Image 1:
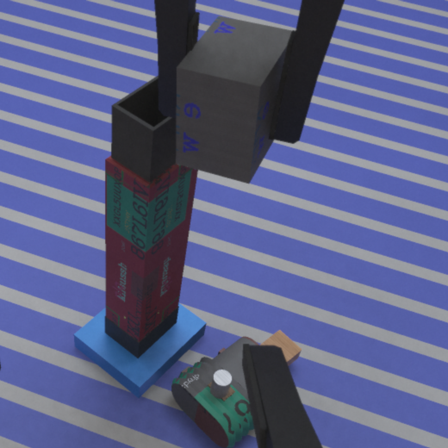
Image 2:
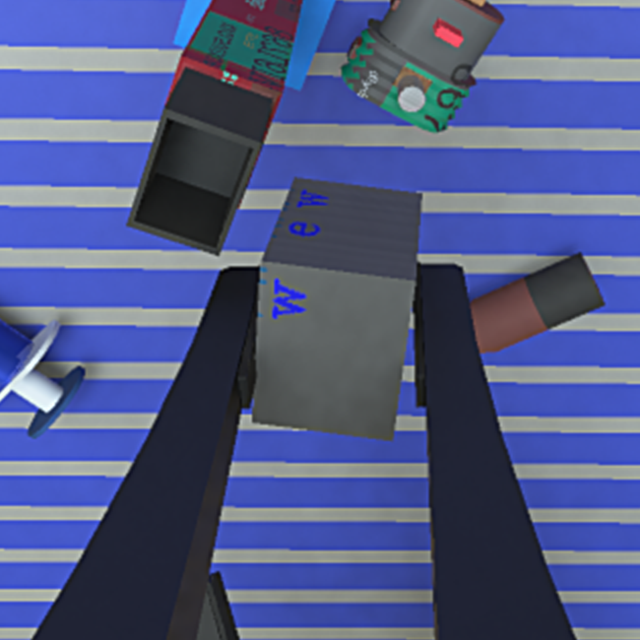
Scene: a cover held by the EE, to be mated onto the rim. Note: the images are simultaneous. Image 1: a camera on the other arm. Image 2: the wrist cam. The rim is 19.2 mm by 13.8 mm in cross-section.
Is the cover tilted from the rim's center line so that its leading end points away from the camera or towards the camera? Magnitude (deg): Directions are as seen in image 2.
away, 1.1°

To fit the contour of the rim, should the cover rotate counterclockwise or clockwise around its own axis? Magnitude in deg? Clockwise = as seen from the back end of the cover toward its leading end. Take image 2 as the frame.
clockwise, 16.2°

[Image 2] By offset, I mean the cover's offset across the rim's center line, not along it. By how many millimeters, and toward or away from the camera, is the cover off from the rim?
6.3 mm away from the camera.

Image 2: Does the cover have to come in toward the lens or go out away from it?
in

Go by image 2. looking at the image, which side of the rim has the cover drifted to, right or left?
right

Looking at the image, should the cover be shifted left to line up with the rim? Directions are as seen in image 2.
Yes

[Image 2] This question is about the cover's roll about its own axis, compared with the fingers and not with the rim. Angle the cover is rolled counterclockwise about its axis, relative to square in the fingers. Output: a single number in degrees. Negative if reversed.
-7.4
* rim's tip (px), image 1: x=157, y=100
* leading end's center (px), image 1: x=230, y=145
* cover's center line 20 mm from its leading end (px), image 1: x=236, y=69
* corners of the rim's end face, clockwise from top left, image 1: x=111, y=105, x=161, y=72, x=202, y=96, x=153, y=130
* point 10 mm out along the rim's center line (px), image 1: x=160, y=66
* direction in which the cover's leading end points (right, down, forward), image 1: [0.02, 0.65, 0.76]
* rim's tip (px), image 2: x=192, y=185
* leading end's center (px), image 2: x=350, y=257
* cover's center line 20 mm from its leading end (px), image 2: x=334, y=333
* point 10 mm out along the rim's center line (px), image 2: x=179, y=219
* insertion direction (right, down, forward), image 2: [-0.02, -0.46, 0.89]
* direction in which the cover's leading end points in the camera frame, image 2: [0.07, -0.42, 0.90]
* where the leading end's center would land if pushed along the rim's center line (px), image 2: x=351, y=253
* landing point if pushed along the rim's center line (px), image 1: x=229, y=150

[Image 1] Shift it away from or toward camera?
Away

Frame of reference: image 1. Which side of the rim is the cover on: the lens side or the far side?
the lens side
